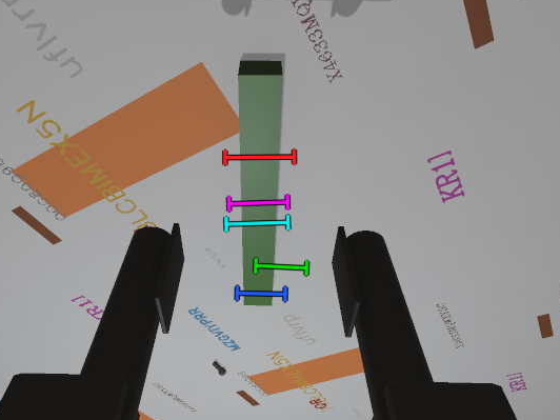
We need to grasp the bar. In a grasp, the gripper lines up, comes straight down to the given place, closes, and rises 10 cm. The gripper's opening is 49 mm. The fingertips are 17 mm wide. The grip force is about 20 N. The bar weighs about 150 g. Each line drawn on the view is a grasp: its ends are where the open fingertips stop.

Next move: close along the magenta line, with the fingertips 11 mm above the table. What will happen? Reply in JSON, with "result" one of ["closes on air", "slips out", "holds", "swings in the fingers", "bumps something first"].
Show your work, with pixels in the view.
Open fingertips: (229, 203) and (287, 202)
Way in: clear.
The fingers overlap it by 14 mm from their tips.
Width at the pads: 28 mm
Once gripped, the pads press on it head-on.
Weight: about 150 g
Center of mass: (259, 206), 2 mm horizontally from the middle of where it's gripped
The pads can hold that.
Answer: {"result": "holds"}
